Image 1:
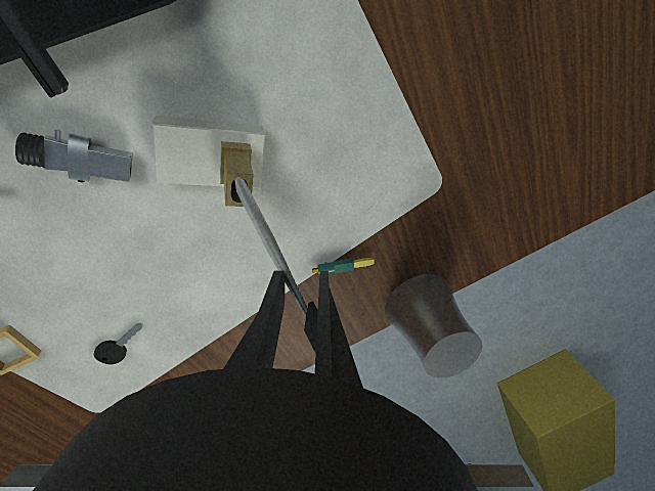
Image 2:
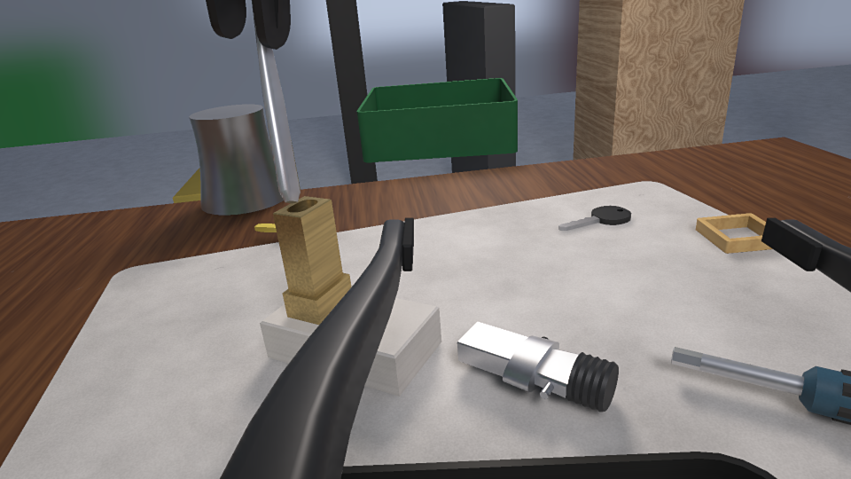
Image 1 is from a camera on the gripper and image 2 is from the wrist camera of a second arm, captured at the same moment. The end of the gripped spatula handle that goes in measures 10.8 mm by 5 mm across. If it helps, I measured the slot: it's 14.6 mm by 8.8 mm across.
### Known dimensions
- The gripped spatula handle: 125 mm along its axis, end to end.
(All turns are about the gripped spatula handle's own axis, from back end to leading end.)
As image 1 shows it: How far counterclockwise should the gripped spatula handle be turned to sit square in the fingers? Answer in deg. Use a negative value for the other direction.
7

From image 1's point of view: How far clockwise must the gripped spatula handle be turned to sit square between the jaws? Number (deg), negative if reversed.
-7
